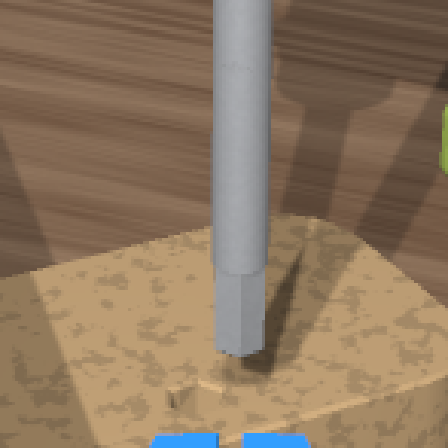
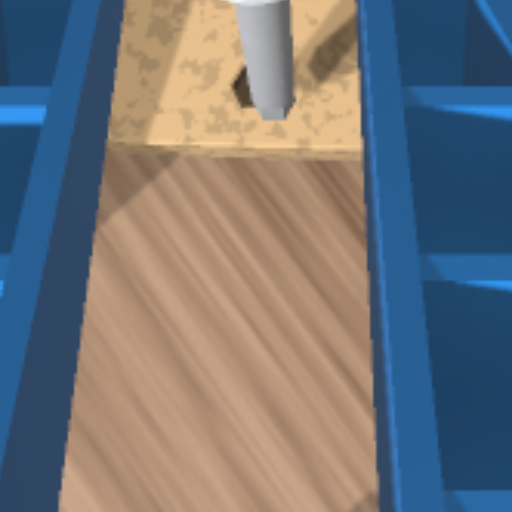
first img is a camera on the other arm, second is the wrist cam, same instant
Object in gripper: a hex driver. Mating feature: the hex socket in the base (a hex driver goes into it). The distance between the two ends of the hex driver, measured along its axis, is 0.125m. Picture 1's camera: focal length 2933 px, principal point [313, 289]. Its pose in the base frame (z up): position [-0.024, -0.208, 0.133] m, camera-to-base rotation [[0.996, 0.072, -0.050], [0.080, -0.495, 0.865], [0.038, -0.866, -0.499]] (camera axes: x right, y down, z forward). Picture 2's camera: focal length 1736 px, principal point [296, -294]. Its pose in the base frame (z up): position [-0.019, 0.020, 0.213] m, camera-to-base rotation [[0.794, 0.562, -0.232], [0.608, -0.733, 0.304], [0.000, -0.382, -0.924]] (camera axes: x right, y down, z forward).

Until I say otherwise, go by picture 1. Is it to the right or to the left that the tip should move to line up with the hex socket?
Left
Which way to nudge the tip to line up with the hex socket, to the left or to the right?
Left
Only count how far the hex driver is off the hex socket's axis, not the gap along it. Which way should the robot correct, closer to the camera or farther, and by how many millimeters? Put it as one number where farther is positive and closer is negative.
+2 mm
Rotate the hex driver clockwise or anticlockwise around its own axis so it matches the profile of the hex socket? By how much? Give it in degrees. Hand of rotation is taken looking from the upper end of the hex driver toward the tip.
Clockwise, 2°
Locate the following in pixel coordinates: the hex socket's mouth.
[197, 397]
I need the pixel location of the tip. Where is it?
[239, 345]
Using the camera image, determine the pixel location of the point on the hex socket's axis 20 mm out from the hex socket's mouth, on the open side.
[200, 231]
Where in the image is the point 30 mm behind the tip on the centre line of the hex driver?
[242, 83]
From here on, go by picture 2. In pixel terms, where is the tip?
[274, 102]
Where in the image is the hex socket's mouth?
[255, 84]
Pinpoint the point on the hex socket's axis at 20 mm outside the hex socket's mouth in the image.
[252, 56]
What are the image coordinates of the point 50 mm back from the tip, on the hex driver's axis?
[264, 17]
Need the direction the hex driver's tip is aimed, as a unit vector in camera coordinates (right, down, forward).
[0.01, 0.39, 0.92]
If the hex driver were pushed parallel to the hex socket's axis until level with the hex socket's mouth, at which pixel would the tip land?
[274, 111]
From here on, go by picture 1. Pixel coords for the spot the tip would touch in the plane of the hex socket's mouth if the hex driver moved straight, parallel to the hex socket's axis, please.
[237, 407]
